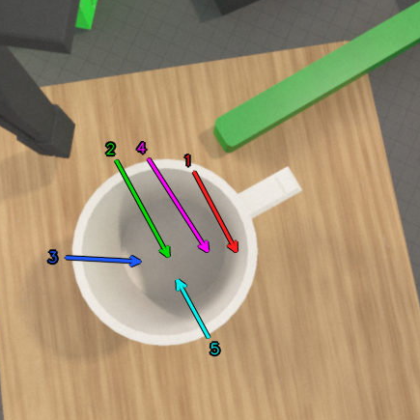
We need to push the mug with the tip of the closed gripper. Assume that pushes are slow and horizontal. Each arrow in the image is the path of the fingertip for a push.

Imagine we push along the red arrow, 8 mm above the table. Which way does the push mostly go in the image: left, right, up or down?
down

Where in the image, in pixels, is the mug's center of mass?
(181, 243)

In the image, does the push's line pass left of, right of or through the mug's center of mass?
Right of it

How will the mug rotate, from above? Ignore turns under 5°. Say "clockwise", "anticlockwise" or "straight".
clockwise
